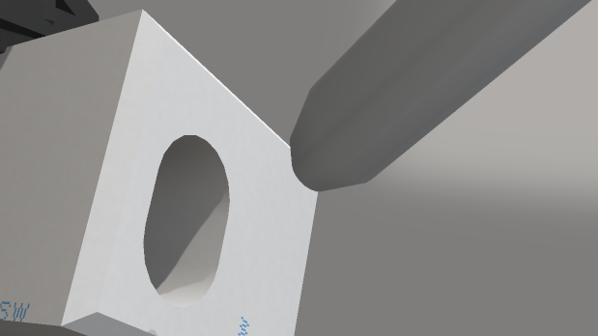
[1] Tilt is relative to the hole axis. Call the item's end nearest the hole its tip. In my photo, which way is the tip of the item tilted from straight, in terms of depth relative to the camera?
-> Away from the camera

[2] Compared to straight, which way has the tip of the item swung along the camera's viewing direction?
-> Away from the camera

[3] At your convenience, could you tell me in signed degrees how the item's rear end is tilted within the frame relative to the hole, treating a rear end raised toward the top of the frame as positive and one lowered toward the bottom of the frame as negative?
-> +32.2°

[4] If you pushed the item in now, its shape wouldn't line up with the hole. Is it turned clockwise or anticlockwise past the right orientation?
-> It's turned clockwise past it.

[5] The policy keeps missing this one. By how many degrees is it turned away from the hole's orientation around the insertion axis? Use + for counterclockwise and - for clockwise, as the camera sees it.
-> -8.5°

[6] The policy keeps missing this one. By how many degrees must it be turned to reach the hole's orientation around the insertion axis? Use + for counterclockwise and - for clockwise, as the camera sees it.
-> 8.5°

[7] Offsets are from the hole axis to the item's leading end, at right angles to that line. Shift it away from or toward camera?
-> Toward

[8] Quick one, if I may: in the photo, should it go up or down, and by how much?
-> Down, 4 mm

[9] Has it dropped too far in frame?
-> No

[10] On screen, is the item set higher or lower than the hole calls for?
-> higher
